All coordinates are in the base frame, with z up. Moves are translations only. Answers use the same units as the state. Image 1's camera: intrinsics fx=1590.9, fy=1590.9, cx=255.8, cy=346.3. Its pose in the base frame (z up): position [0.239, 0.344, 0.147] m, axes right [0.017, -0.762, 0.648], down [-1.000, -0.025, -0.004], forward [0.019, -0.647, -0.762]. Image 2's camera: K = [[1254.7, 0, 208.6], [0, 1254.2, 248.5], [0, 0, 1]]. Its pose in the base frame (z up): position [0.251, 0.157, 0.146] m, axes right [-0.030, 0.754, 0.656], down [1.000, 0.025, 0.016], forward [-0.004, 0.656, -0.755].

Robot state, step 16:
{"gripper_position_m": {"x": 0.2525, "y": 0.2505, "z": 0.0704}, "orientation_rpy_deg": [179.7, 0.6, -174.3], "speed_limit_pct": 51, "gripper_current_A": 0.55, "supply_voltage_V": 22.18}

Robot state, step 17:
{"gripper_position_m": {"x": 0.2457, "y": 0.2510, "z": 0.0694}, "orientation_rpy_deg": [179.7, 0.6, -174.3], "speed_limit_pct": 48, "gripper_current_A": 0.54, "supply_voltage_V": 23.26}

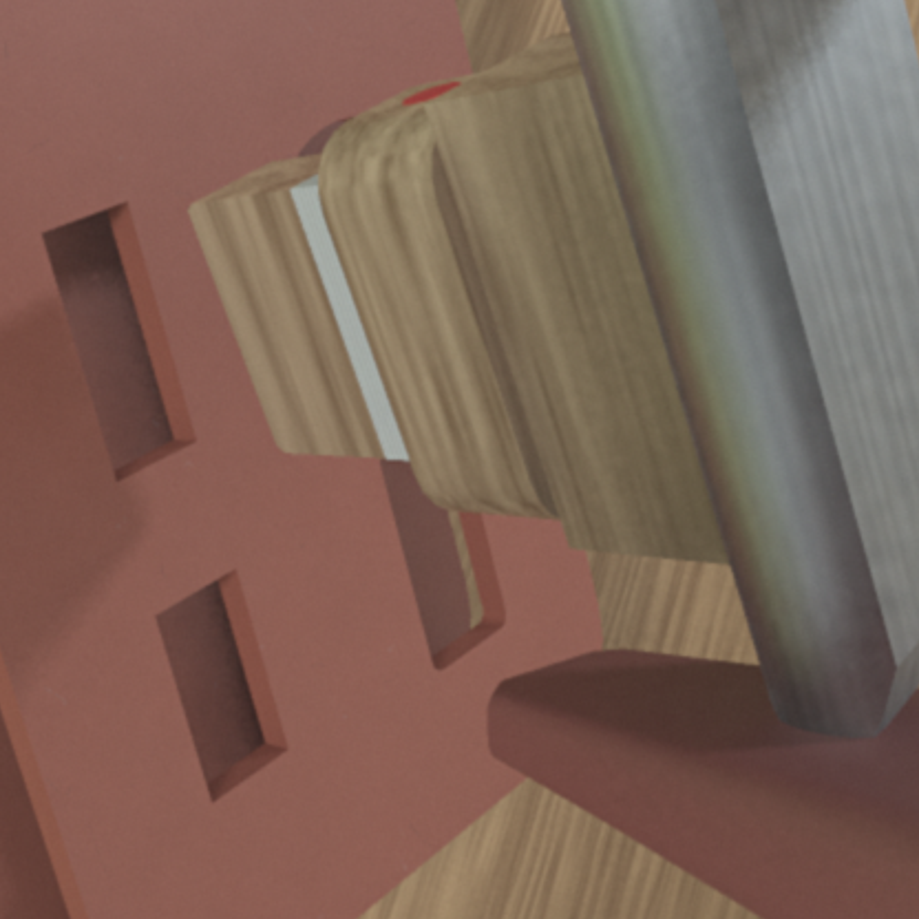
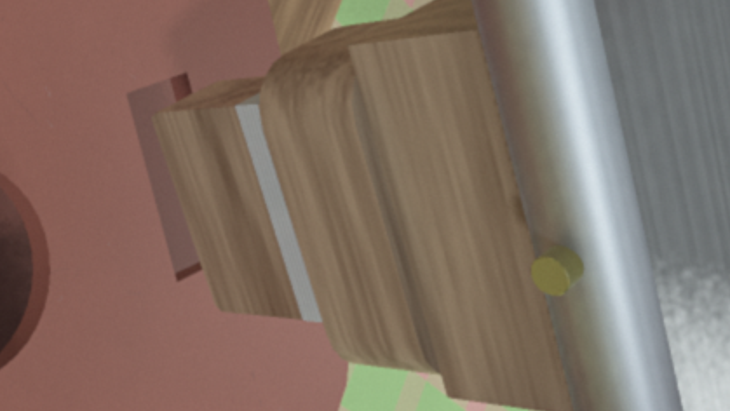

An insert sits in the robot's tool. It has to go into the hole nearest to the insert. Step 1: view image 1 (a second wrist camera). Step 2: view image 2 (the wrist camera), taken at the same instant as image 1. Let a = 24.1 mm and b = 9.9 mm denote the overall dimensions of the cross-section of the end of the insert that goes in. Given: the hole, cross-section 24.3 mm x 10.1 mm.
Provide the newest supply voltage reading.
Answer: 23.26 V

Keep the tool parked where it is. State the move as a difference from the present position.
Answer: {"x": 0.0000, "y": 0.0000, "z": 0.0000}

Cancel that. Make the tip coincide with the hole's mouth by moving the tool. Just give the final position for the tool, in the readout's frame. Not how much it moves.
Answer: {"x": 0.2426, "y": 0.2575, "z": 0.0559}
